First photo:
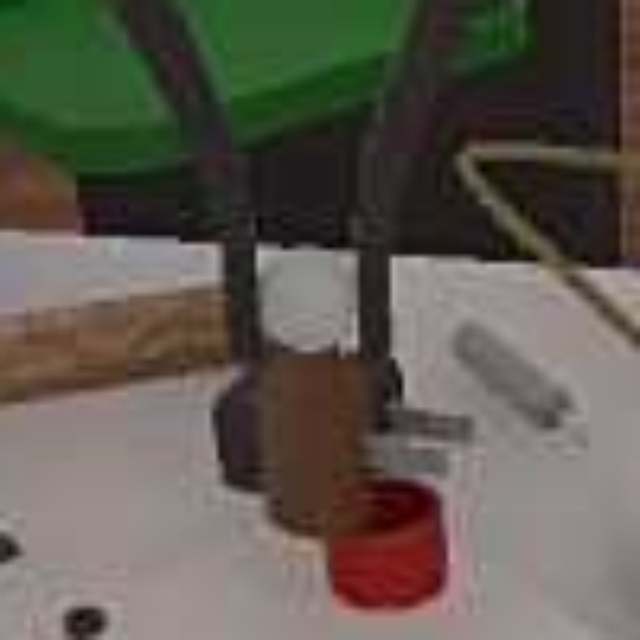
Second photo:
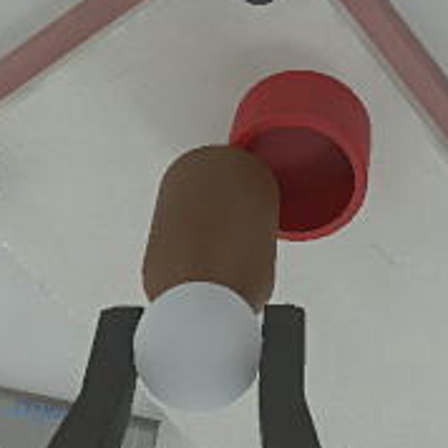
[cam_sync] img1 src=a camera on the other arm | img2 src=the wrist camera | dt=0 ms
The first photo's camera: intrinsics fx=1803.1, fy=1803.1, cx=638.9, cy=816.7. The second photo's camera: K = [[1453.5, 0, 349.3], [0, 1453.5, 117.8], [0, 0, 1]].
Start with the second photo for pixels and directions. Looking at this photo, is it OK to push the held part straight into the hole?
Not yet. Swing the held part's tail end 4° left and 2° away from the camera, pivoting on its leading end. Shift the held part 9.4 mm right and 4.7 mm toward the camera. Then slide it straight in.
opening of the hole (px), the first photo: (382, 505)
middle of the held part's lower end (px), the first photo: (318, 514)
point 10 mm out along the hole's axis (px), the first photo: (376, 450)
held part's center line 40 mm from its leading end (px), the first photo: (307, 273)
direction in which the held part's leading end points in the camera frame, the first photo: [-0.07, 0.77, 0.63]
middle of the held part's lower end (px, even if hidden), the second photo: (219, 197)
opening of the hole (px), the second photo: (293, 180)
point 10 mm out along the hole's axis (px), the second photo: (287, 217)
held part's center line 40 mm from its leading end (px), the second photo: (195, 367)
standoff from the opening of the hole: 0.7 mm
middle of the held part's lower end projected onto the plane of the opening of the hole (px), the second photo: (220, 194)
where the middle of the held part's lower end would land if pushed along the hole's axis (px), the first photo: (318, 518)

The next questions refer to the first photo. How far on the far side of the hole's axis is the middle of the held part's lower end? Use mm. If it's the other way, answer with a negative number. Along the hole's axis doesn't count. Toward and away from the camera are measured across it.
-2.2

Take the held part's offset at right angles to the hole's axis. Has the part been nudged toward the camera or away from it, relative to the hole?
Toward it
